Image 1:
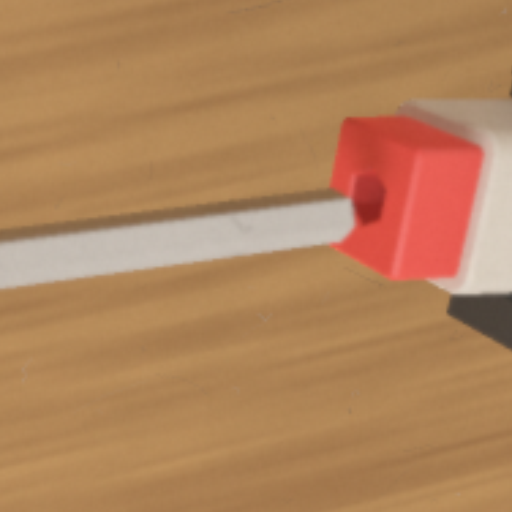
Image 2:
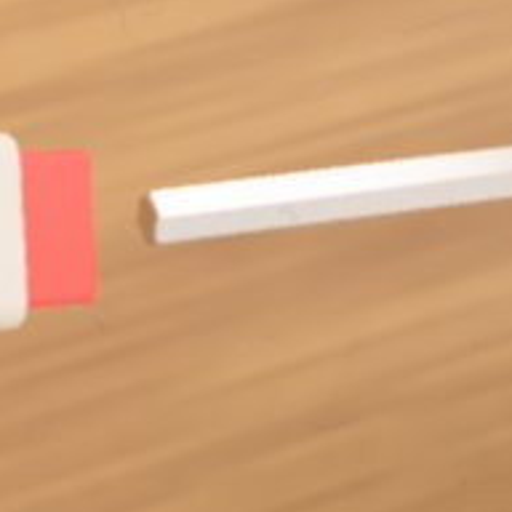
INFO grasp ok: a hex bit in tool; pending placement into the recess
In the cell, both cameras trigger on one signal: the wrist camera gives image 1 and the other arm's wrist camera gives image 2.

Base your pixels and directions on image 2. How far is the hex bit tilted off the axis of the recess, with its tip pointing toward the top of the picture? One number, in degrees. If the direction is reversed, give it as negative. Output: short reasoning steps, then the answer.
Tip at (147,219)
30 mm back along its center line: (477,176)
If it were straight, that would be at (463,200)
The difference has a component of 22.9 px toward the top of the picture
At about 11.69 px/mm, that's 22.9 / 11.69 = 2.0 mm
Its back end leans asin(2.0 / 30) = 4° that way, so its tip points toward the bottom of the picture
=> -4
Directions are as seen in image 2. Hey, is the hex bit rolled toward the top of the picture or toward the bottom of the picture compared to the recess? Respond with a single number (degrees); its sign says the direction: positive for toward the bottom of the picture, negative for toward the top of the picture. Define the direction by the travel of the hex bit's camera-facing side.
24
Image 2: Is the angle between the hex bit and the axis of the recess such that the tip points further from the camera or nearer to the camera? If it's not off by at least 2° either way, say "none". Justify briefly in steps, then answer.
Tip at (147,219)
30 mm back along its center line: (477,176)
If it were straight, that would be at (463,200)
The difference has a component of 16.6 px nearer to the camera
At about 7.95 px/mm, that's 16.6 / 7.95 = 2.1 mm
Its back end leans asin(2.1 / 30) = 4° that way, so its tip points further from the camera
=> further
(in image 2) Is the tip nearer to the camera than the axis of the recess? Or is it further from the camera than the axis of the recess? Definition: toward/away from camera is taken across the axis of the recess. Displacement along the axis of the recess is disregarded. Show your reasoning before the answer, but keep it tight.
Image 2: tip at (147,219), recess at (65,226)
Image 1: tip at (340,214), recess at (366,197)
Let g be the gap along the axis, d the offset away from image 2's camera, and s the offset downward in image 2
s ≈ -0.1 mm
In image 2 it looks 6.6 mm out along the axis: 0.91 g - 0.41 d = 6.6
In image 1 it looks 2.1 mm out along the axis: 0.8 g + 0.56 d - 0.2 s = 2.1
Solving: g = 5.4 mm, d = -4.0 mm
=> nearer
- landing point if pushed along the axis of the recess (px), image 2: (85,223)
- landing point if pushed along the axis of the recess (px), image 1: (392,212)
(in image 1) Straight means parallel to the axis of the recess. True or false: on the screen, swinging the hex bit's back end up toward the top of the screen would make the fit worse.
False
